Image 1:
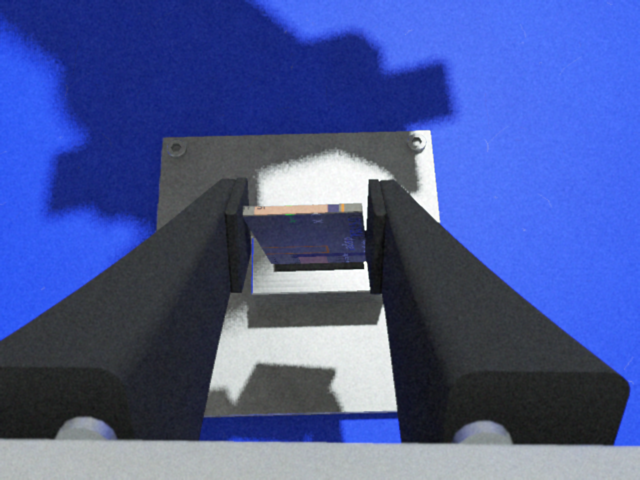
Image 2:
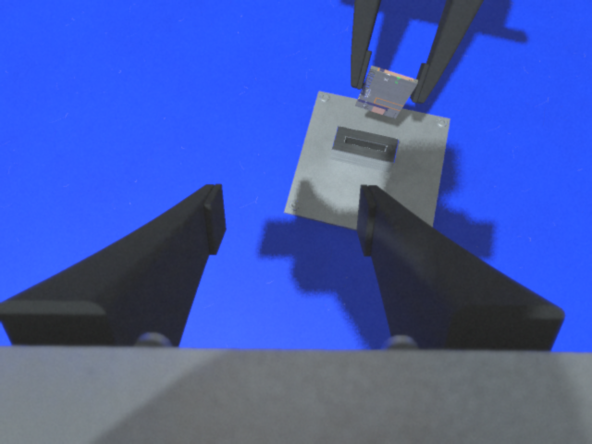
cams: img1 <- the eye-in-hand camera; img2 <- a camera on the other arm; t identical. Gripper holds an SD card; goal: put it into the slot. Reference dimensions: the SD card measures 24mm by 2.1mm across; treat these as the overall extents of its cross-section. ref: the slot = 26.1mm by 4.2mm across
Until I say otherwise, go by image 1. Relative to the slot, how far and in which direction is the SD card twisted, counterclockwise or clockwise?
It's twisted 2° clockwise.
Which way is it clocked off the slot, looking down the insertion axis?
Clockwise
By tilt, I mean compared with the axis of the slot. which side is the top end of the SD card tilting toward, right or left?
left
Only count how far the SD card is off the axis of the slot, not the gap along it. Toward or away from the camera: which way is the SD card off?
Toward the camera
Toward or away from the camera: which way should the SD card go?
Away from the camera
